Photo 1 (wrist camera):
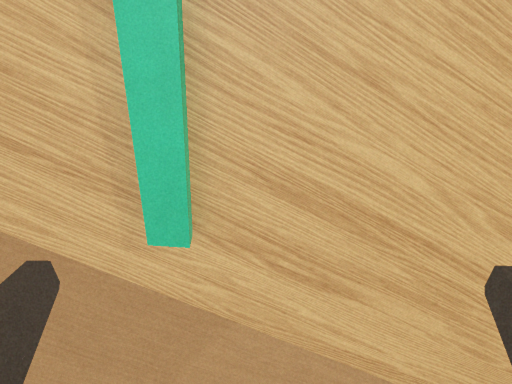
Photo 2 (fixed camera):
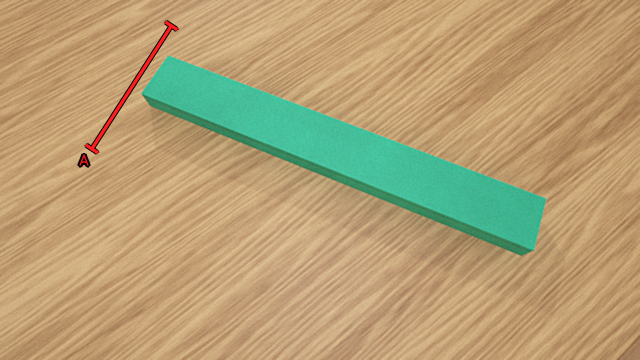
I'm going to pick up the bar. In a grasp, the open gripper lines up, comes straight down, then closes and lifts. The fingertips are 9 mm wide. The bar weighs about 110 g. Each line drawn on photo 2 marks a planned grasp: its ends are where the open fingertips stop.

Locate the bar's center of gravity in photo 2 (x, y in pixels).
(332, 148)
